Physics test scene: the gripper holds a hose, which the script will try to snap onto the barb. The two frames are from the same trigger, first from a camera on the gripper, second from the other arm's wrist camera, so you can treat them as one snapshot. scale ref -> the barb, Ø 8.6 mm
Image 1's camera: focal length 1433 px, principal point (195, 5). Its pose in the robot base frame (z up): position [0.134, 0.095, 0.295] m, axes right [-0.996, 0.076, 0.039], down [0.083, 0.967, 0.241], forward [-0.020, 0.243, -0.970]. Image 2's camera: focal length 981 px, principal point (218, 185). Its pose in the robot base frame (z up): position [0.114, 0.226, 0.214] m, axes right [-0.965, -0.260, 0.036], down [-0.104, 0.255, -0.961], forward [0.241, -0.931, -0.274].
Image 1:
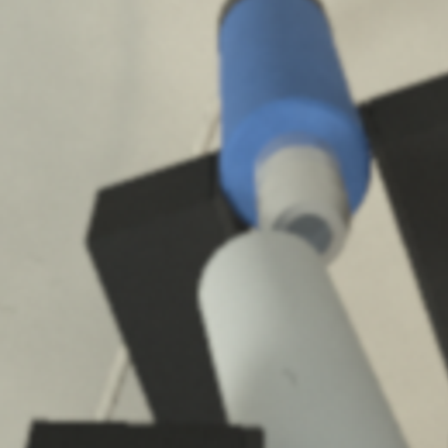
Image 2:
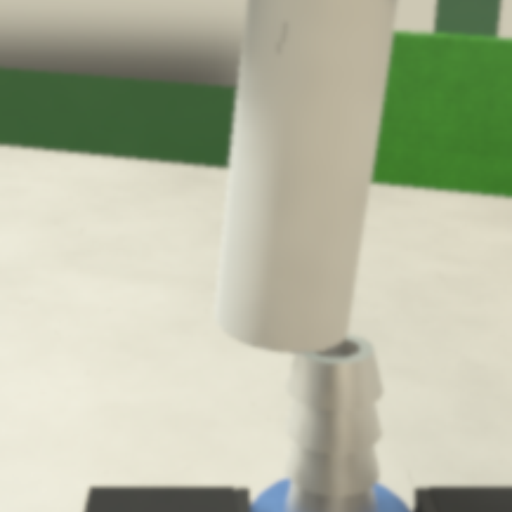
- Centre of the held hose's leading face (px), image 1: (264, 289)
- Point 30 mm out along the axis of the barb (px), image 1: (337, 408)
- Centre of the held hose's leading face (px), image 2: (280, 323)
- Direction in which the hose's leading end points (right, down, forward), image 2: [-0.10, 0.95, 0.30]
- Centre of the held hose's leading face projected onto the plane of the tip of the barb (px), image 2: (280, 358)
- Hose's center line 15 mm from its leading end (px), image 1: (294, 374)
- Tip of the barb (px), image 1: (308, 236)
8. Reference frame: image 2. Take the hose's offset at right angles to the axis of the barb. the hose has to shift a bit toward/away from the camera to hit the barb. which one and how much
away, 2.6 mm
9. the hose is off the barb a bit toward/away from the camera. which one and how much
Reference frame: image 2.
toward, 2.6 mm
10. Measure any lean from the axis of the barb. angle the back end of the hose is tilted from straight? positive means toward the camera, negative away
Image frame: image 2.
+2°
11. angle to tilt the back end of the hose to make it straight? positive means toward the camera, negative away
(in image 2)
-2°
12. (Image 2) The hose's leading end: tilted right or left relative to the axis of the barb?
Left
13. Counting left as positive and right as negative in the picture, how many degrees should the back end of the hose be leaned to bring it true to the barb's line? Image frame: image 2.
6°
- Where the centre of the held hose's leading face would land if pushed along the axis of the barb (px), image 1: (263, 274)
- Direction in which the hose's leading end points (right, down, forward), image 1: [-0.11, -0.24, 0.96]
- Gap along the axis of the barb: 3.2 mm
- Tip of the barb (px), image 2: (335, 347)
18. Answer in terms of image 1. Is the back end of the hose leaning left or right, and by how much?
Right, 6°
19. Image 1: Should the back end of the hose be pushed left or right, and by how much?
Left, 6°
